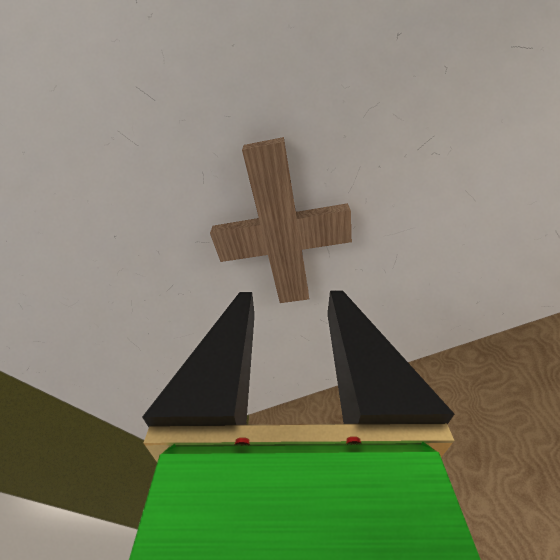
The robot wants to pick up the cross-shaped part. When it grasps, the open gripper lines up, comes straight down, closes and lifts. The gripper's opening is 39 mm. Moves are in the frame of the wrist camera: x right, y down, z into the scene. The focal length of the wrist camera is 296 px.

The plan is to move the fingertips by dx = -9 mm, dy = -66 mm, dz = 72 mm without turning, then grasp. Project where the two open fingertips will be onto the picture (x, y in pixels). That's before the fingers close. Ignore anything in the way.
(249, 209) and (300, 208)

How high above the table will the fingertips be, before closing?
13 mm

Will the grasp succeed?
No

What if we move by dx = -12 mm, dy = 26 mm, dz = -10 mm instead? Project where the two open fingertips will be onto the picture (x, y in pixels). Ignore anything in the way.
(226, 358) and (307, 357)

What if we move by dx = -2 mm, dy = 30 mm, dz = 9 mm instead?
(250, 356) and (321, 355)

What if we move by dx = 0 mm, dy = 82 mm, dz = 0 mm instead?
(253, 460) and (328, 459)

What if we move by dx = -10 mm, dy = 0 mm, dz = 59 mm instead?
(247, 296) and (301, 295)

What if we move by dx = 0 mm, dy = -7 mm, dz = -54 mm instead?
(239, 296) and (355, 294)

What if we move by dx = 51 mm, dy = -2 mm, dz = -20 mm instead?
(361, 303) and (448, 301)

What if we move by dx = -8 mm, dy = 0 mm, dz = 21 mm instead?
(243, 300) and (309, 299)

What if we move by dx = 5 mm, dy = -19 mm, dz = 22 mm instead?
(265, 268) and (331, 267)
